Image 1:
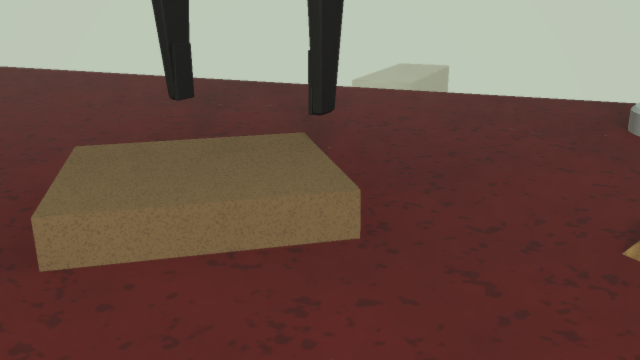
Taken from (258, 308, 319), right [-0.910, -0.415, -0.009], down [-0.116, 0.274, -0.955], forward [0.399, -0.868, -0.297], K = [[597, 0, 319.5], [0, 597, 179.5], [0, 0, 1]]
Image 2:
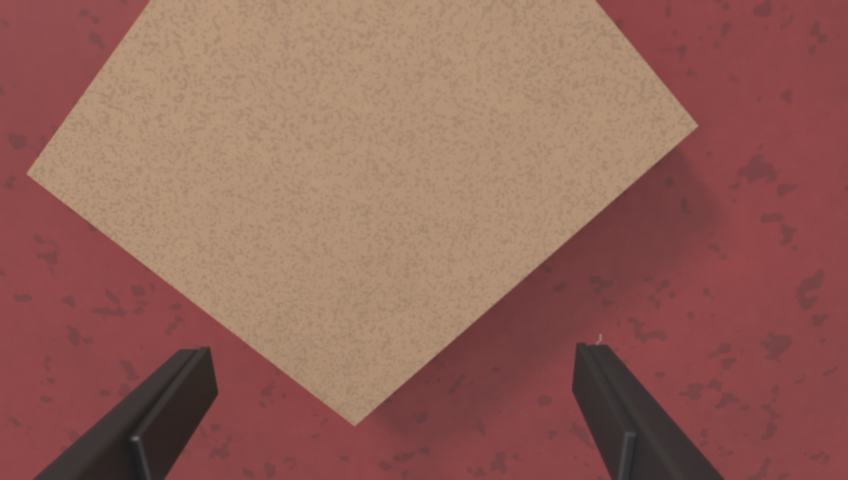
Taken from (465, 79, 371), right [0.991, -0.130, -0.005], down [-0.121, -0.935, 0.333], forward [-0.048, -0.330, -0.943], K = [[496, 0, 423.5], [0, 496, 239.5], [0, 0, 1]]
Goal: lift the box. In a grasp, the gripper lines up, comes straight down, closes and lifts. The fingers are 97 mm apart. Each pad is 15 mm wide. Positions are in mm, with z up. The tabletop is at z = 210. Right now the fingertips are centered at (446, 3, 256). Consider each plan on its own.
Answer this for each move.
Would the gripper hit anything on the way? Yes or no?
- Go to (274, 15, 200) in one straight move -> Yes
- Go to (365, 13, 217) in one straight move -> Yes
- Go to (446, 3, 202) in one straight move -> Yes
